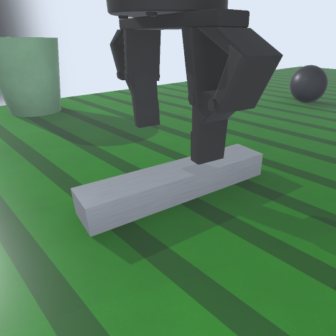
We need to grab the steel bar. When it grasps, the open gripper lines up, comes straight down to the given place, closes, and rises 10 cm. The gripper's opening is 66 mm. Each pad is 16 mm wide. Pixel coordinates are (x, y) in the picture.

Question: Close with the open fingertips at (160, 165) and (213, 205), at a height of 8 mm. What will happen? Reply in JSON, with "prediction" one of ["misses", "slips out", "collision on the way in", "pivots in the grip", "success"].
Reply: {"prediction": "success"}
